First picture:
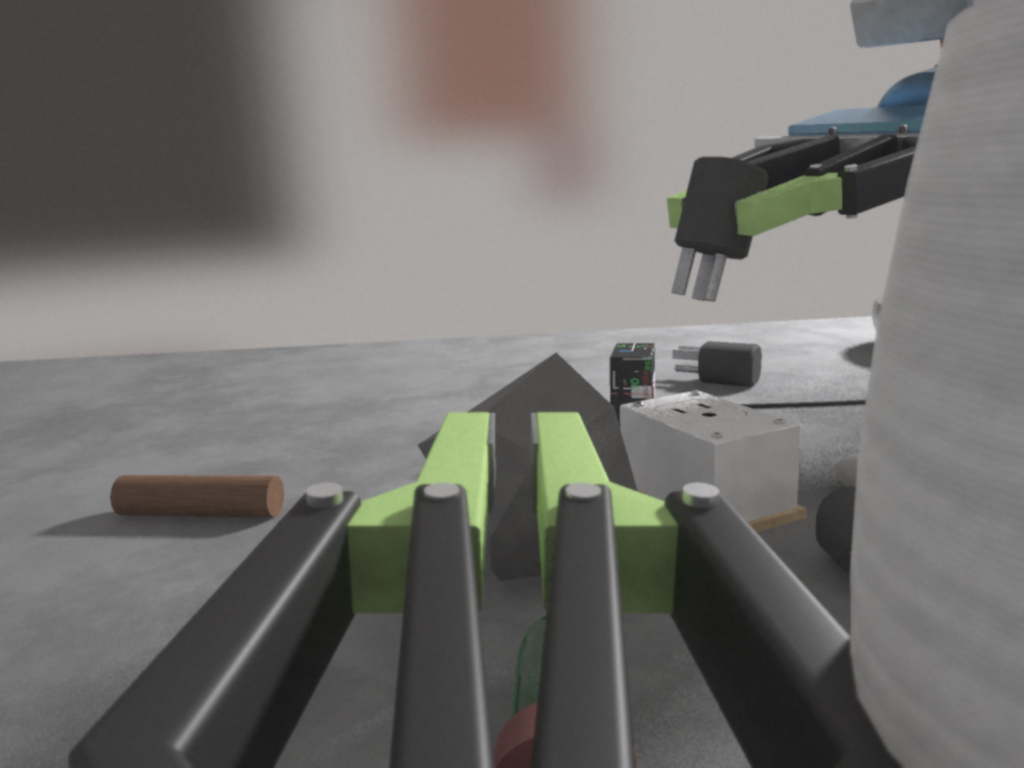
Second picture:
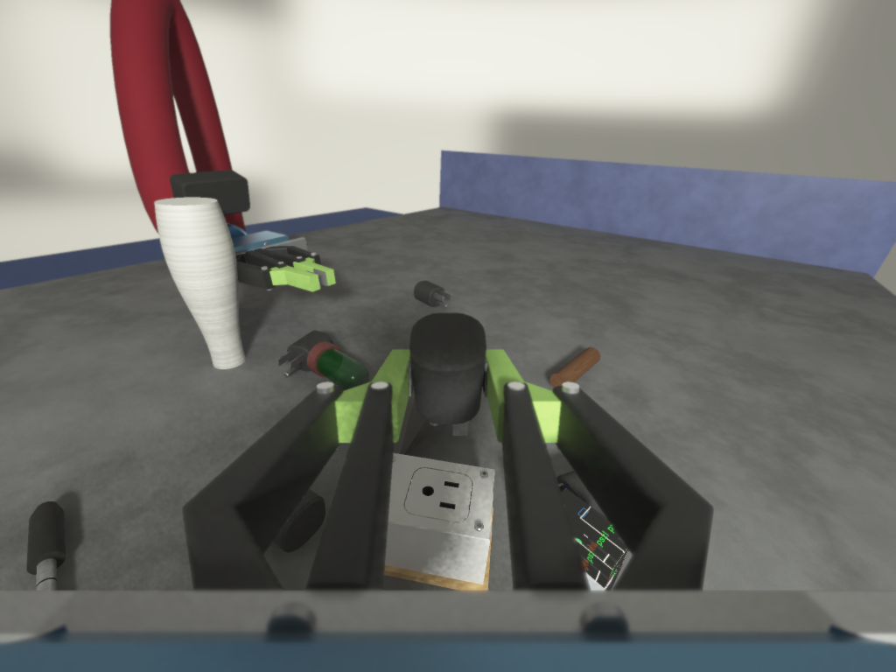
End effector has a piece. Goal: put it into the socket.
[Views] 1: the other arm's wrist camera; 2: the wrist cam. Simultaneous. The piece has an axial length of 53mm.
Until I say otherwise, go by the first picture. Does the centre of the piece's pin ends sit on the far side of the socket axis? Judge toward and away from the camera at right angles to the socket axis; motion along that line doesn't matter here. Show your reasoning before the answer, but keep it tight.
The first picture: bottom at x=697, y=298, socket at x=699, y=411
The second picture: bottom at x=448, y=421, socket at x=439, y=492
Let g be the gap along the axis, d the offset away from the first picture's camera, and s the offset to the right in the first picture
s ≈ -1.3 mm
In the first picture it looks 44.7 mm out along the axis: 0.96 g + 0.28 d = 44.7
In the second picture it looks 29.0 mm out along the axis: 0.63 g - 0.57 d - 0.53 s = 29.0
Solving: g = 46.2 mm, d = 1.4 mm
Answer: Yes
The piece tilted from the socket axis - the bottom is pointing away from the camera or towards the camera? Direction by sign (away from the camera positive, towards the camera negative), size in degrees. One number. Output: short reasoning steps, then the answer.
If it were straight, the piece would be seen about 81° from end-on
It's seen about 92° from end-on
Its upper end leans 92 - 81 = 11° away from the camera, so its bottom points towards the camera
Answer: -11
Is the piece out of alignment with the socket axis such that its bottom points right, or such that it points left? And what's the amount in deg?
Left, 13°
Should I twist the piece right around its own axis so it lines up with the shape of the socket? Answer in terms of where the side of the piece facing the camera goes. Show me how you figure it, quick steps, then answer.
Across its bottom, its midline runs from x=682, y=296 to x=713, y=301
Matched to the socket, that would run from x=684, y=296 to x=711, y=301
So it's rolled about 10° right
Answer: No
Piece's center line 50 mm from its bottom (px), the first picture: x=729, y=173
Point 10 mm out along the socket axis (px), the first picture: x=700, y=387
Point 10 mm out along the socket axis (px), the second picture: x=440, y=478
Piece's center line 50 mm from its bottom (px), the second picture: x=448, y=343
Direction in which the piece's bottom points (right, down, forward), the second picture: [0.00, 0.71, 0.71]
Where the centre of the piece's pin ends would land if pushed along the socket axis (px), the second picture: x=443, y=493
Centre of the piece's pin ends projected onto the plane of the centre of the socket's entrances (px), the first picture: x=696, y=410
